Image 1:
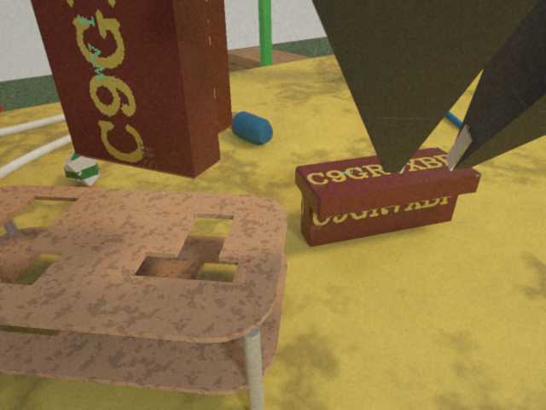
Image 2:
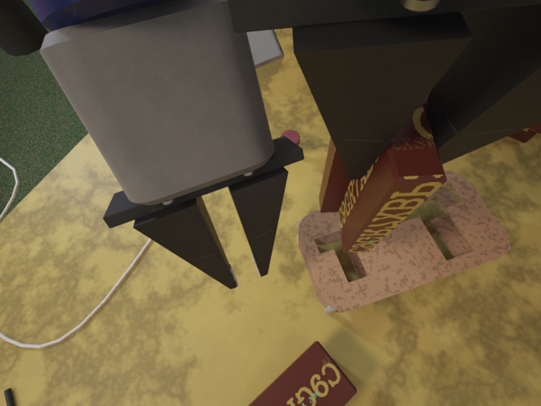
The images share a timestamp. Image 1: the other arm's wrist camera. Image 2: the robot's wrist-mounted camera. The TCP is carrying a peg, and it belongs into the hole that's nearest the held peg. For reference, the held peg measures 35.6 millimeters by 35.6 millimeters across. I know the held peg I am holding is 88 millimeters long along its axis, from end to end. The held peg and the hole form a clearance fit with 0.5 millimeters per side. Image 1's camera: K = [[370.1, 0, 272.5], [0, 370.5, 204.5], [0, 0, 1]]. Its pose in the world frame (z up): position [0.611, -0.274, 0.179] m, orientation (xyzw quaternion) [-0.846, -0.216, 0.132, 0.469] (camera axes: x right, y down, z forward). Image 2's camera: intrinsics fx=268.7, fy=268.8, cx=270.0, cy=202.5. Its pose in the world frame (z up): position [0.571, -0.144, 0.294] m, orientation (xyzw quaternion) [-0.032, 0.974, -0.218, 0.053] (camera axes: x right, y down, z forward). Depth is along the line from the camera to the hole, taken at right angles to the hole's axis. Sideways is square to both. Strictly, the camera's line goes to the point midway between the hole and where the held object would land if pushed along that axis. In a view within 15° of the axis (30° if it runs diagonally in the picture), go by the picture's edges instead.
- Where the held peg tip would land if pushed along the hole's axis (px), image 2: [341, 243]
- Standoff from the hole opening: 40.6 mm
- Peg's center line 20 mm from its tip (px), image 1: [166, 66]
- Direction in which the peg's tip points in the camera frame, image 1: [0.01, 0.87, 0.49]
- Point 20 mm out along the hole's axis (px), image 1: [195, 193]
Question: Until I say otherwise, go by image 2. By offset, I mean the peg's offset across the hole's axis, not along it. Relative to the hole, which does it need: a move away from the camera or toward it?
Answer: toward
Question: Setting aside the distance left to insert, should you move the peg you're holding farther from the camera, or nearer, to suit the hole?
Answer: Nearer
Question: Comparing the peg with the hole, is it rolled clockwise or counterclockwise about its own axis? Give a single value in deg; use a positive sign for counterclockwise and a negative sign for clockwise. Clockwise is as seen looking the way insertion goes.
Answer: -17.0
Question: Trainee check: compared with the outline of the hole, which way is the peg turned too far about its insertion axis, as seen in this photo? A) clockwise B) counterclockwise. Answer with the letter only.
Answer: A
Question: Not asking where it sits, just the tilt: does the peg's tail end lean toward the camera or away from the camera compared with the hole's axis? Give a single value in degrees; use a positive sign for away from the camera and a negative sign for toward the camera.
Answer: -1.5
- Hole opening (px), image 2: [347, 254]
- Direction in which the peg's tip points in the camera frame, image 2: [0.08, 0.40, 0.91]
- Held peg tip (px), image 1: [178, 144]
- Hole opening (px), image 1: [202, 243]
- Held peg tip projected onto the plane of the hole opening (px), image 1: [197, 259]
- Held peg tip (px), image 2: [351, 223]
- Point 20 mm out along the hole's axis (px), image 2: [352, 246]
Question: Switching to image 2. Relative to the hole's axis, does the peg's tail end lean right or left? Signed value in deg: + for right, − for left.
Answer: 1.5
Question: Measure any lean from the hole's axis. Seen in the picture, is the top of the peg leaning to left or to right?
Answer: right
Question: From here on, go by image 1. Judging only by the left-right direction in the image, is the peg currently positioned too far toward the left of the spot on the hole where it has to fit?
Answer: Yes
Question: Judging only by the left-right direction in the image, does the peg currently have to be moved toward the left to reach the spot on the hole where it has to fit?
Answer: No
